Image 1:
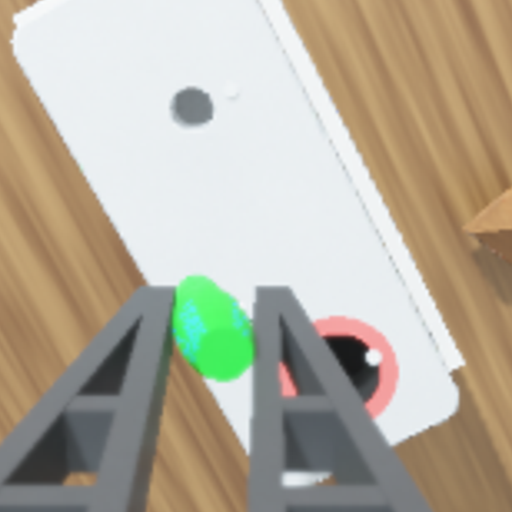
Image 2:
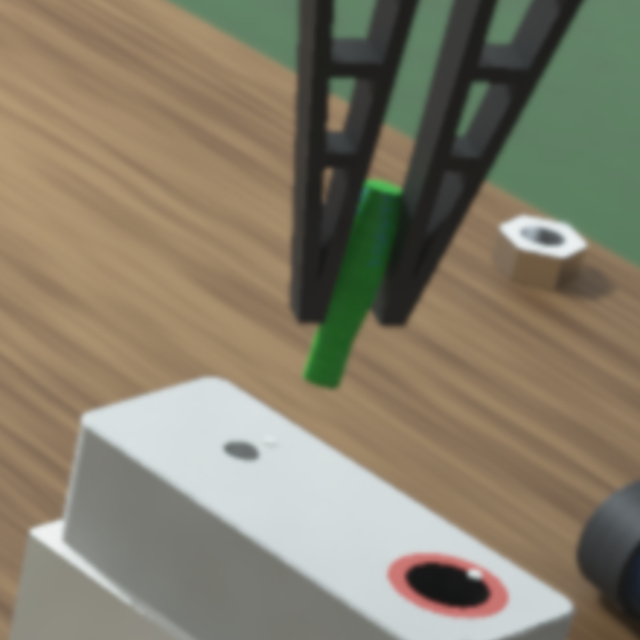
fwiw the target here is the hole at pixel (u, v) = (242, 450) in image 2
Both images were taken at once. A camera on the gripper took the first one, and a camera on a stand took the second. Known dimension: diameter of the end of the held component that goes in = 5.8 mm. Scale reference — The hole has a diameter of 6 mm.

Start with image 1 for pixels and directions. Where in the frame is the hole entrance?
(192, 110)
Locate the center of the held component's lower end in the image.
(197, 297)
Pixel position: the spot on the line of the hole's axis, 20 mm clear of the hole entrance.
(181, 131)
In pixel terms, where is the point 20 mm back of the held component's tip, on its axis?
(212, 329)
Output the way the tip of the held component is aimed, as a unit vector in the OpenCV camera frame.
[-0.14, -0.18, 0.97]
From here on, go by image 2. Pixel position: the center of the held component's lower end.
(320, 381)
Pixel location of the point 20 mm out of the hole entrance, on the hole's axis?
(266, 342)
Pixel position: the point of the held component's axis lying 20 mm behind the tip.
(359, 261)
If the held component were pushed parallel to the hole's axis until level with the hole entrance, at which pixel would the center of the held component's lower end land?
(289, 515)
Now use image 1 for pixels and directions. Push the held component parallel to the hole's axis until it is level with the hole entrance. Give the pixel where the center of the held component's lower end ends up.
(207, 248)
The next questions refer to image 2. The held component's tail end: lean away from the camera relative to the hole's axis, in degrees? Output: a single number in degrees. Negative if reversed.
9
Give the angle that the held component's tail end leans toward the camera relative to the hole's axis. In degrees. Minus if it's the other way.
-9
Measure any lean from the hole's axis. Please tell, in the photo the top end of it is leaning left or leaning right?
right
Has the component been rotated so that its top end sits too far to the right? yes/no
yes
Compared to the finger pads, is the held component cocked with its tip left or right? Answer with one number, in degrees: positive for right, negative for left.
-8
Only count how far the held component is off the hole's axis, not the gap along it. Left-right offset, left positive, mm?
-9.3 mm
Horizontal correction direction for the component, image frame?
left
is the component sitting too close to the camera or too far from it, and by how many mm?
too close to the camera, 17.2 mm
